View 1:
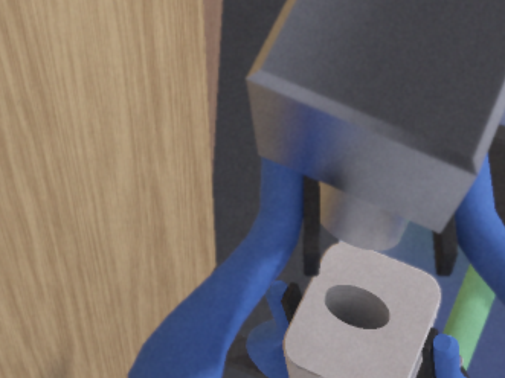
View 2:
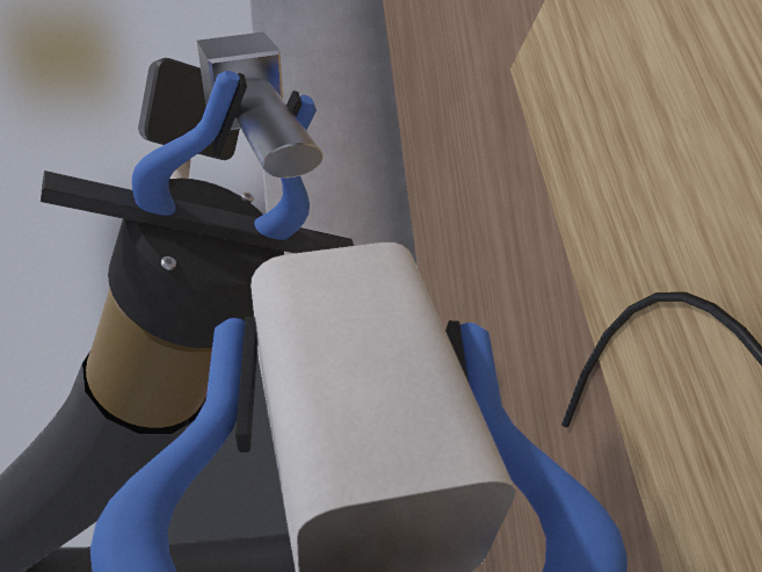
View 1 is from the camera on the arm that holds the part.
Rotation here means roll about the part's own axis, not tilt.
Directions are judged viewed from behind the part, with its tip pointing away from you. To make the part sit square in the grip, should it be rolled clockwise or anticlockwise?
anticlockwise
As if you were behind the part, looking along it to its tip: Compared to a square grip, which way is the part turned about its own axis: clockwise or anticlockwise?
clockwise
